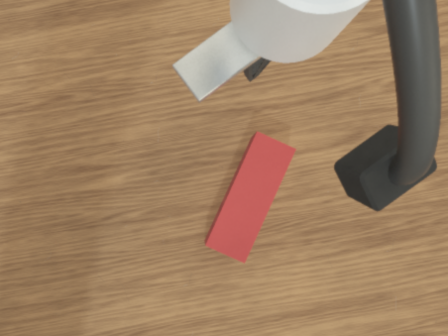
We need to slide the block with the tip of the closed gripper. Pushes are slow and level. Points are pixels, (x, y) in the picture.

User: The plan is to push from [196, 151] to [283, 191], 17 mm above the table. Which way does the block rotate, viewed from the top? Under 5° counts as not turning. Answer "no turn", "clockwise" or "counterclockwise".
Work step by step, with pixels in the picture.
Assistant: In the picture, it goes mostly right.
The center of mass is at [248, 196].
The push's line passes above the center of mass.
Pushing right, above the center of mass, turns it clockwise.
Answer: clockwise
